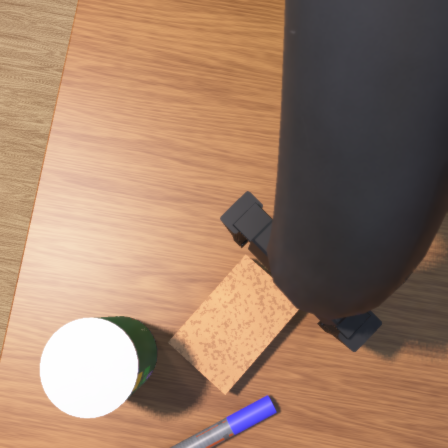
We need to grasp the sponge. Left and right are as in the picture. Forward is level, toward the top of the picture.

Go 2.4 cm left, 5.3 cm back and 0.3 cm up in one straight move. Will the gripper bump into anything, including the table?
No.
